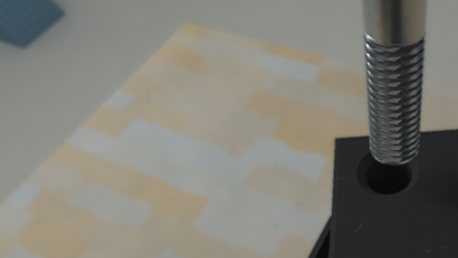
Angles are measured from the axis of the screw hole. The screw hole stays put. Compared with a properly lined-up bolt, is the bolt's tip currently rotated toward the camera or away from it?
The tip is rotated 5° toward the camera.
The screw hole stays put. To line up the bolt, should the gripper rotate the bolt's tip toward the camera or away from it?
Rotate the tip 5° away from the camera.
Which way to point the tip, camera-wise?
Away from the camera.
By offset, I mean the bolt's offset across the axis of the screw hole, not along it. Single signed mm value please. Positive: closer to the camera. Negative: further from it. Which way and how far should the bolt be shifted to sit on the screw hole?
-1.7
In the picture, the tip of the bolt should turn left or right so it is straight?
right
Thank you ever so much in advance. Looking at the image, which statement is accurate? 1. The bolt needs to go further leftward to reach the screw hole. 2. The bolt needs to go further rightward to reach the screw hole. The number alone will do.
1
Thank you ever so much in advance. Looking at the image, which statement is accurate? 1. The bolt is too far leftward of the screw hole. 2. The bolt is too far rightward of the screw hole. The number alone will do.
2
